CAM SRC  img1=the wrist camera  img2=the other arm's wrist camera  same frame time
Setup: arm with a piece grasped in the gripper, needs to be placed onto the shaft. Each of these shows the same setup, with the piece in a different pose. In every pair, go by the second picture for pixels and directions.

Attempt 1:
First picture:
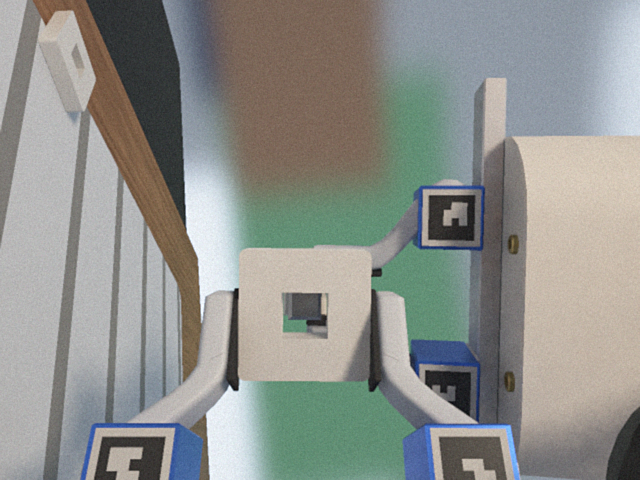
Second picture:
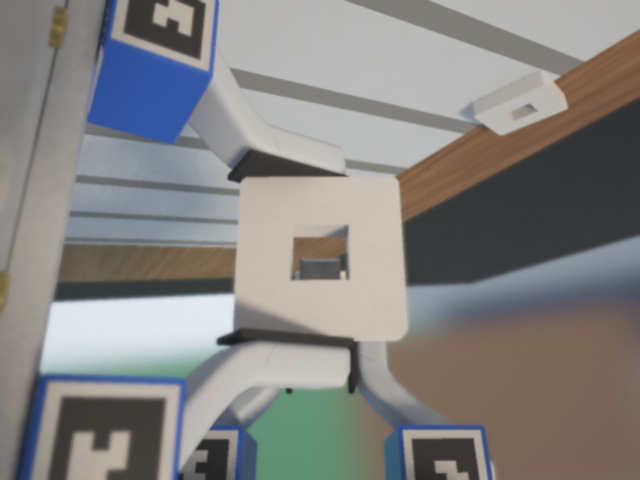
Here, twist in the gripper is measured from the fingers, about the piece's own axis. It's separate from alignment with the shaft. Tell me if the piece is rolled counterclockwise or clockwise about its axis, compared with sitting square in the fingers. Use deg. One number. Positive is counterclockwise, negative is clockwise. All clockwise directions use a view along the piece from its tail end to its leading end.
0
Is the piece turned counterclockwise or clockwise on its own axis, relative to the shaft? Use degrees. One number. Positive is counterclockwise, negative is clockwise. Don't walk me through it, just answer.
0
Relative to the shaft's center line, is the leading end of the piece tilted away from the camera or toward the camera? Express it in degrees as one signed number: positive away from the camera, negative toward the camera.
0
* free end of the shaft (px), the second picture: (320, 276)
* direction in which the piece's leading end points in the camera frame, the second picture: [0.00, 0.34, 0.94]

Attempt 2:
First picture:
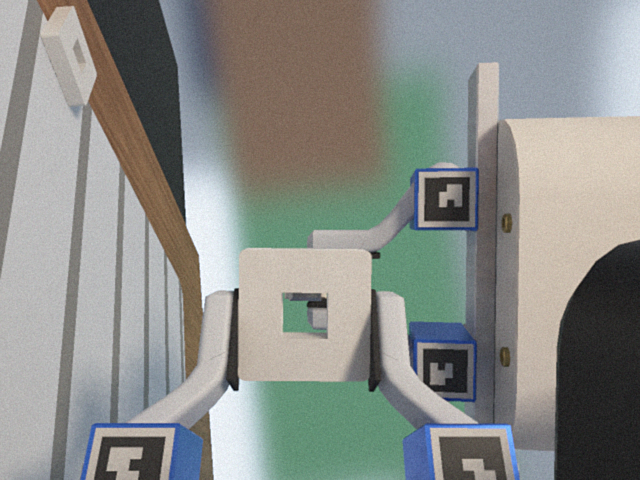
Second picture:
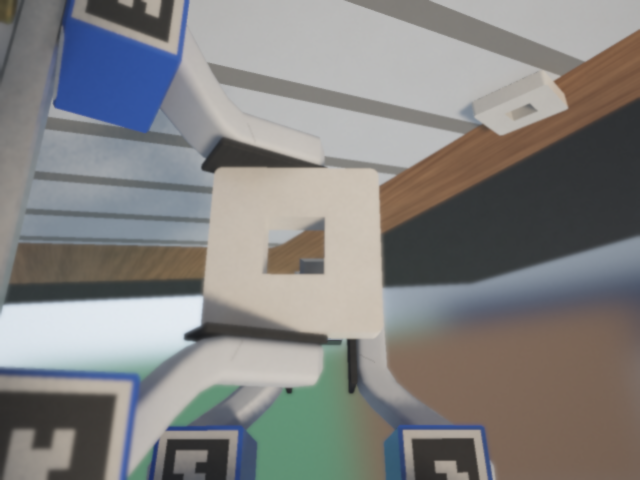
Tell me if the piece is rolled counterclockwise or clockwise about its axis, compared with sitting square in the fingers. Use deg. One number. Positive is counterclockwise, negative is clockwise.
0
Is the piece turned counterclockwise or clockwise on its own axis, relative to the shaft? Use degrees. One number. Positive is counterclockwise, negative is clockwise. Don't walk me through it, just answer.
-1
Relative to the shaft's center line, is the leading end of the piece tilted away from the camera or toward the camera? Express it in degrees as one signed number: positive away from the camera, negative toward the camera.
0
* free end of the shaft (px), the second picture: (320, 276)
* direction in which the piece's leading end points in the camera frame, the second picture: [0.00, 0.34, 0.94]

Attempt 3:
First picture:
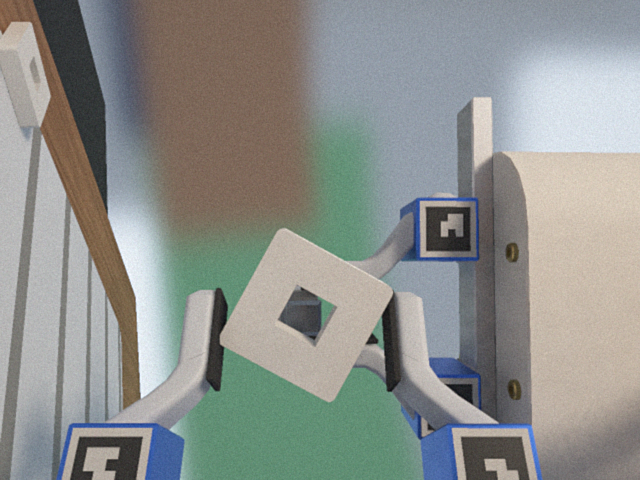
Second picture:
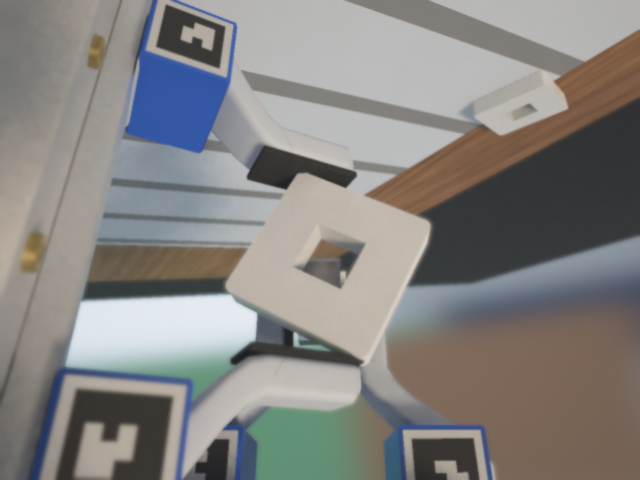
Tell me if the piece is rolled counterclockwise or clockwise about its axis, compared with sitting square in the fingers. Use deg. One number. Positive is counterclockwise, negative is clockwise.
-28
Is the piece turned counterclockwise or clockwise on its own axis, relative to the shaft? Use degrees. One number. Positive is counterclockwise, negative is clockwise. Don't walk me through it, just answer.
-28
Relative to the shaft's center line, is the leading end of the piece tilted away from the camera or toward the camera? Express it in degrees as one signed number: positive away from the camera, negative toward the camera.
-8
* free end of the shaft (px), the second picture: (320, 276)
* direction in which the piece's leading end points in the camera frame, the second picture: [0.09, 0.47, 0.88]
